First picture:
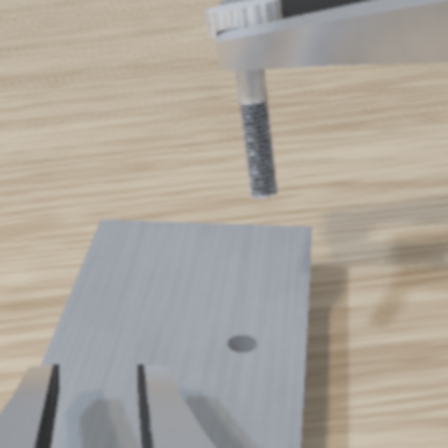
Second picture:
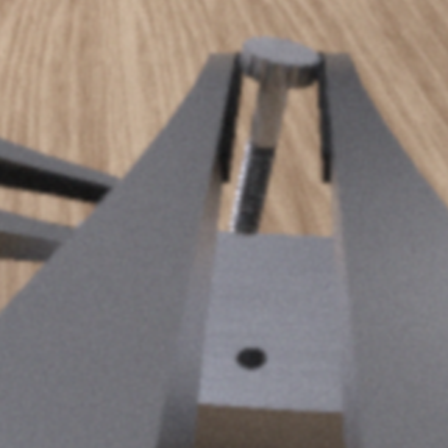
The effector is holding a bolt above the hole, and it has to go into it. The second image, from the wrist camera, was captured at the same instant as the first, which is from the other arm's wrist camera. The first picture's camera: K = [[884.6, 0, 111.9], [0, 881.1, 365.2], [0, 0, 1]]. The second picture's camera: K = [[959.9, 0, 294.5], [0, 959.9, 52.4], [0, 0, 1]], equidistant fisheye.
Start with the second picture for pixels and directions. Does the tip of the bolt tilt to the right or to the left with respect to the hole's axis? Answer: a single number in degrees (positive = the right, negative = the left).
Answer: -12
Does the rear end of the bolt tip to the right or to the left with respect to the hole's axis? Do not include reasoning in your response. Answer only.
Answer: right
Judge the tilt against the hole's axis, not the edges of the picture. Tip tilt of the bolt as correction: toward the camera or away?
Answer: As correction, the tip should be tilted 7° away from the camera.
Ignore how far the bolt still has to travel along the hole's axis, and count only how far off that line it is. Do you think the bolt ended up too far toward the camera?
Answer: Yes
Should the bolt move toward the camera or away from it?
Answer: away
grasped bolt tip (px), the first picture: (264, 194)
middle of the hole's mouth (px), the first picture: (242, 343)
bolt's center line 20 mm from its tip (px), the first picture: (250, 77)
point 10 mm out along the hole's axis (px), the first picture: (243, 302)
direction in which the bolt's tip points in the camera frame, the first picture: [0.19, 0.88, 0.43]
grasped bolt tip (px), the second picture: (244, 229)
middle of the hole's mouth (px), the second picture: (251, 358)
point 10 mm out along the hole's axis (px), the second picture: (249, 319)
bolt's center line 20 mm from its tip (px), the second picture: (267, 118)
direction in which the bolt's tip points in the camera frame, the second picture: [-0.20, 0.93, 0.31]
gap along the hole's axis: 33.2 mm
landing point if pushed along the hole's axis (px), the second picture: (250, 370)
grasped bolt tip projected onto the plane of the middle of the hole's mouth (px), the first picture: (259, 344)
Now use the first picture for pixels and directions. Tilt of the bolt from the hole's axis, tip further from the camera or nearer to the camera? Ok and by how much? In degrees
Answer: 12° nearer
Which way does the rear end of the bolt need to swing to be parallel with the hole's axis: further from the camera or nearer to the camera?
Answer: nearer
